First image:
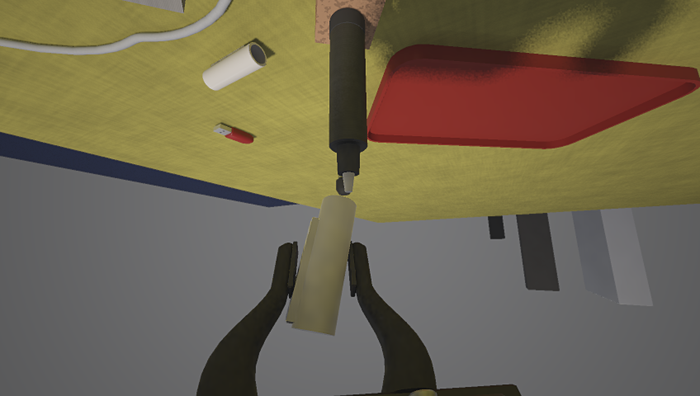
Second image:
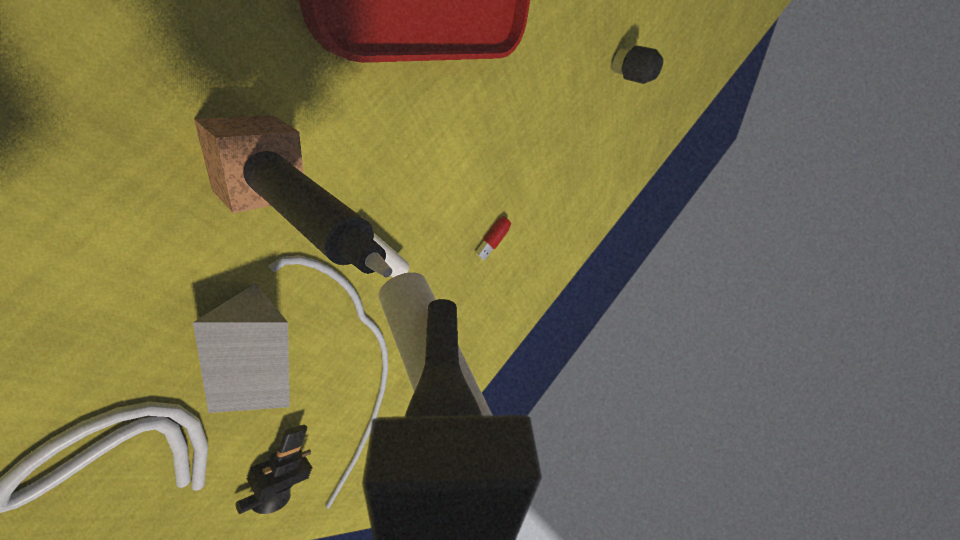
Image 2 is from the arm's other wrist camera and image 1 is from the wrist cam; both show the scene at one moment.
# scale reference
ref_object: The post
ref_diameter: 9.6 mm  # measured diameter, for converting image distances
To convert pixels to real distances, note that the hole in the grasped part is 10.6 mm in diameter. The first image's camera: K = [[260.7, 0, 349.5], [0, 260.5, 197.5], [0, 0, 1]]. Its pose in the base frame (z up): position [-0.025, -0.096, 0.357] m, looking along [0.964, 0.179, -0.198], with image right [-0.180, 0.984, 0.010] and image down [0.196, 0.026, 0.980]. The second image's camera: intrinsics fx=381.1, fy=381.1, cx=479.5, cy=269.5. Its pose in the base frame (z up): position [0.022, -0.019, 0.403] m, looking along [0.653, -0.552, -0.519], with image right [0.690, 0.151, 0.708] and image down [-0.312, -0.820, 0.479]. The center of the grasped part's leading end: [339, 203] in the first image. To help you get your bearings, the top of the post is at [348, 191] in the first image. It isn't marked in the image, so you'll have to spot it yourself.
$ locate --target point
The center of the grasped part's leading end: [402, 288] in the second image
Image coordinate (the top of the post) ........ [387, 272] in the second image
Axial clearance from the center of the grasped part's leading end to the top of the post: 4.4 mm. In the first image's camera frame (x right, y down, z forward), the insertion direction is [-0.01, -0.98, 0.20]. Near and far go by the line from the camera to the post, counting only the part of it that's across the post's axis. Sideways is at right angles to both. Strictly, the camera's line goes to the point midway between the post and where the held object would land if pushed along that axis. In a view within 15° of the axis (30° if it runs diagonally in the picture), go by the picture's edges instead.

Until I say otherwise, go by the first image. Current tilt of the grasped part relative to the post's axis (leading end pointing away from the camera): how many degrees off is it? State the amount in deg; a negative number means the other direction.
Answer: 19
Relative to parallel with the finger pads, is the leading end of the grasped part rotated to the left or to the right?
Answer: right
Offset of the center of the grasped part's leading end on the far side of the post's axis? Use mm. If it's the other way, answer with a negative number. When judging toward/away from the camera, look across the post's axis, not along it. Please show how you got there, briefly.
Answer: The first image: leading end at [339, 203], post at [348, 191]
The second image: leading end at [402, 288], post at [387, 272]
Let g be the gap along the axis, d the offset away from the first image's camera, and s the offset to the right in the first image
s ≈ -3.6 mm
In the first image it looks 4.5 mm out along the axis: 0.98 g + 0.22 d = 4.5
In the second image it looks 0.8 mm across the axis (down is positive): -0.87 d - 0.5 s = 0.8
Solving: g = 4.3 mm, d = 1.1 mm
=> 1.1
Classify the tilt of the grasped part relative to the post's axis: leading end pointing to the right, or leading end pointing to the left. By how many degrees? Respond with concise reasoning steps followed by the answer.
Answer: Leading end at [339, 203]
30 mm back along its center line: [323, 282]
If it were straight, that would be at [339, 284]
The difference has a component of 15.1 px to the left
At about 2.89 px/mm, that's 15.1 / 2.89 = 5.2 mm
Its back end leans asin(5.2 / 30) = 10° that way, so its leading end points to the right
=> right, 10°
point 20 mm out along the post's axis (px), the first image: [349, 244]
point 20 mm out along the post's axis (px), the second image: [437, 313]
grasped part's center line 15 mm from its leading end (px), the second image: [422, 334]
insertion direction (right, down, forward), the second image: [-0.71, -0.48, 0.52]
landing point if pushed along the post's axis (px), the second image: [393, 280]
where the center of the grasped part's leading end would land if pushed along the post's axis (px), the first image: [339, 192]
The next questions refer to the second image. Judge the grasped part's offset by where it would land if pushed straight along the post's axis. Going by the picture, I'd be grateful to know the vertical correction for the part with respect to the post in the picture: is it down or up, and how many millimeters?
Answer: Up, 0.8 mm
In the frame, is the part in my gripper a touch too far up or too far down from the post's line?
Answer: down
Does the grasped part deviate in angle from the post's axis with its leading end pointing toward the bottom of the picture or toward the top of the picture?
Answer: up
